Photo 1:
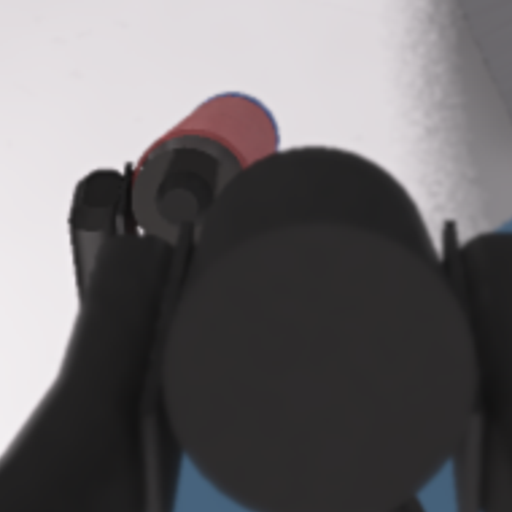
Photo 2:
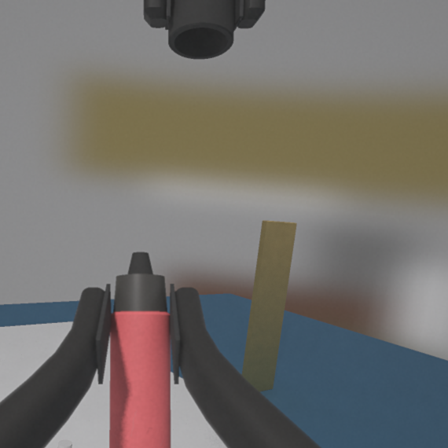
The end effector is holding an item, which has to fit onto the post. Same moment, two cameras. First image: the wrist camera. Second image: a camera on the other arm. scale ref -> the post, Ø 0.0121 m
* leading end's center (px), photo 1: (314, 260)
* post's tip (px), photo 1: (179, 207)
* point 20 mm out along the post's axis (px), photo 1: (156, 236)
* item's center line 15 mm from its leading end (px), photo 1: (316, 312)
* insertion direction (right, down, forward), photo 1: [0.01, -0.13, 0.99]
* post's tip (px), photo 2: (140, 253)
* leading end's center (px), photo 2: (200, 43)
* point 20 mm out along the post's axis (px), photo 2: (140, 167)
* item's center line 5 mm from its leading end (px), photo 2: (201, 23)
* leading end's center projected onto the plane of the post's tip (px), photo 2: (203, 255)
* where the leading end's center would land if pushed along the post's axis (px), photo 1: (324, 175)
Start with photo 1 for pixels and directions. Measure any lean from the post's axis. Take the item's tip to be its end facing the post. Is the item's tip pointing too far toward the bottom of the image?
No
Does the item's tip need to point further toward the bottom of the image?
Yes
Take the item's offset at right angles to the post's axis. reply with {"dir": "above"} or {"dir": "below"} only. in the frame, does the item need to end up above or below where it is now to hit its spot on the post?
{"dir": "below"}
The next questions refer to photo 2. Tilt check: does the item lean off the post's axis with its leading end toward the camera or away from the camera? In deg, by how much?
away, 2°
